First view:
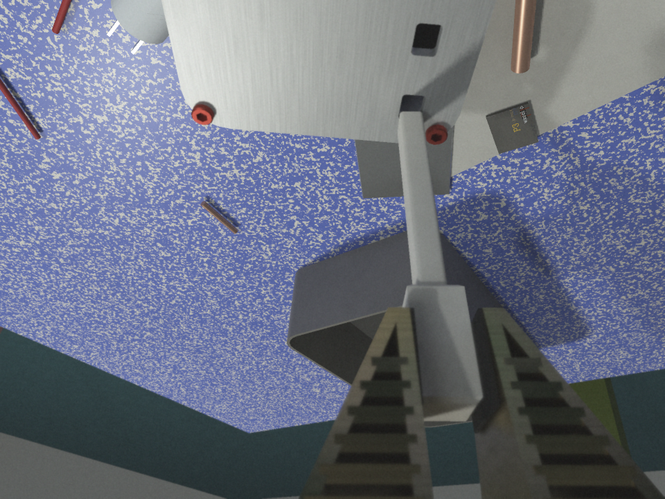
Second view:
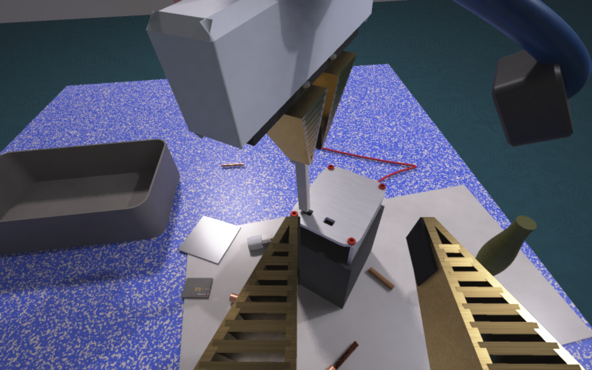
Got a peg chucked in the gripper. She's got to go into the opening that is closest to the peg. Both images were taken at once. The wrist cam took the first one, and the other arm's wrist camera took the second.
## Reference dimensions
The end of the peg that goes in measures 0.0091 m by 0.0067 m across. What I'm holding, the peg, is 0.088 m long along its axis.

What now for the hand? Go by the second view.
Tilt the peg's tail end 3 degrees farther from the camera, pivoting on its tip. Roll it 3 degrees clockwise, as seen from its tail end. Move the peg 2.8 mm right and 1.8 mm closer to the camera. Then slide it straight in.
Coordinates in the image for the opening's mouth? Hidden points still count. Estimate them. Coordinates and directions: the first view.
(411, 108)
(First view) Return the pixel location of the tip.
(409, 122)
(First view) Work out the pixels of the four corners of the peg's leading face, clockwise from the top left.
(400, 110), (422, 110), (418, 134), (397, 134)
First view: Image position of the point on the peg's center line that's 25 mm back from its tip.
(417, 183)
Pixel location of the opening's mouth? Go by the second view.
(307, 211)
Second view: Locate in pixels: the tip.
(304, 208)
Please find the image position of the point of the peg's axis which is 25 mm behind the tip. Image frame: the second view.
(303, 190)
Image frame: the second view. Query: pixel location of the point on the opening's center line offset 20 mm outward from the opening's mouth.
(307, 197)
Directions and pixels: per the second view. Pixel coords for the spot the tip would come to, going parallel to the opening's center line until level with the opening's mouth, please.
(304, 210)
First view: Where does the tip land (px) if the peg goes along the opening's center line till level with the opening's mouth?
(409, 116)
